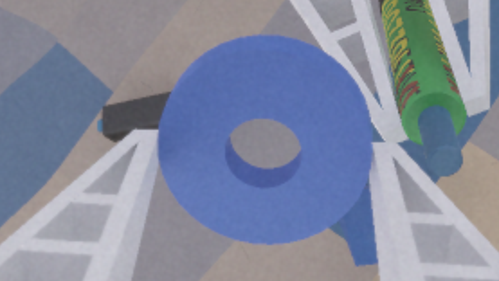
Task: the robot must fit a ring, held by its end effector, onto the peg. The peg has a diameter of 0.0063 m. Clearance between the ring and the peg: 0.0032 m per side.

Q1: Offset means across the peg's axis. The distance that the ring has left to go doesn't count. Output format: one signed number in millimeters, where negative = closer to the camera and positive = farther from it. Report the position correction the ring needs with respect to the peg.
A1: 11
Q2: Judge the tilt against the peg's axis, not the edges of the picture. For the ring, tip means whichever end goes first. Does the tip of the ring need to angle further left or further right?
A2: Further left
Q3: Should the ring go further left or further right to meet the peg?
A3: right
